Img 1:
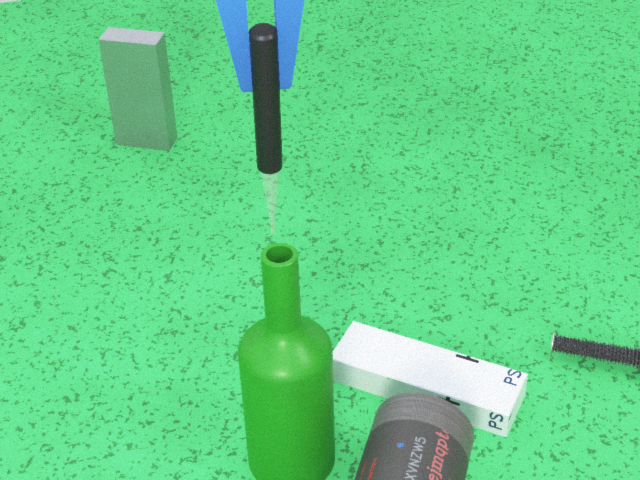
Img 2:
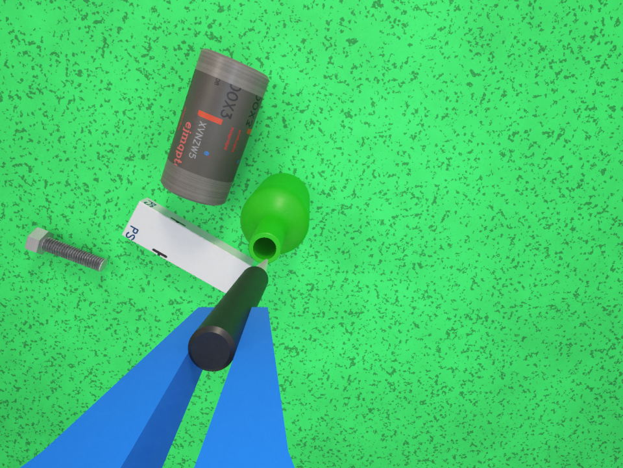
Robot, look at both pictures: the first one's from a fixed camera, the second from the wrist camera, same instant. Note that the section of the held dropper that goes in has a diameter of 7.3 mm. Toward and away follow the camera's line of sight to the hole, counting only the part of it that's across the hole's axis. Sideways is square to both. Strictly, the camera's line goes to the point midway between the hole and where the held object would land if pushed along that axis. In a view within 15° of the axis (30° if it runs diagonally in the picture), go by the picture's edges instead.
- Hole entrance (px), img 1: (279, 254)
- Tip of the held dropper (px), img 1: (273, 233)
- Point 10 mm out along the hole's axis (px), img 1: (278, 235)
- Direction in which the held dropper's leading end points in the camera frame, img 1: [0.01, 0.69, 0.73]
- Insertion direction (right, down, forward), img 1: [0.03, 0.79, 0.62]
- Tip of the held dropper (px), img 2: (266, 260)
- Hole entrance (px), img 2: (264, 248)
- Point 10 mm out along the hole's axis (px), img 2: (262, 255)
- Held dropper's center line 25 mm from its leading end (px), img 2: (259, 271)
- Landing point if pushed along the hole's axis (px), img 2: (268, 254)
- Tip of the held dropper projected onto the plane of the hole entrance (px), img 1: (274, 250)
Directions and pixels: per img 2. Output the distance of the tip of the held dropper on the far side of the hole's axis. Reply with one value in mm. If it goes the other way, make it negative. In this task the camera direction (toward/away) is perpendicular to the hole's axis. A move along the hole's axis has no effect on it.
2.0
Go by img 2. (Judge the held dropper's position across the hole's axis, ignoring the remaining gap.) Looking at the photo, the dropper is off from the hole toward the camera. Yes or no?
No
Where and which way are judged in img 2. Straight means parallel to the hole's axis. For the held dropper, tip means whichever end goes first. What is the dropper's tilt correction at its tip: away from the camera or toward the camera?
The tip needs 8° toward the camera.
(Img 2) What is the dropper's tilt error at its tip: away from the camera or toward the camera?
The tip is off by 8° away from the camera.
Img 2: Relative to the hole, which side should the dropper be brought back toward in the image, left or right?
Left
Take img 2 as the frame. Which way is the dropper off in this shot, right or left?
It's off to the right.
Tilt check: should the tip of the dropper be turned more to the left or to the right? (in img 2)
left
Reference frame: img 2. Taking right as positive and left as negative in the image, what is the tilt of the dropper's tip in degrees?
3°
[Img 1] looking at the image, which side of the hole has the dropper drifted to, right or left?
left
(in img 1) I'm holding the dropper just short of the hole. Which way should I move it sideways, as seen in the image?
Right.
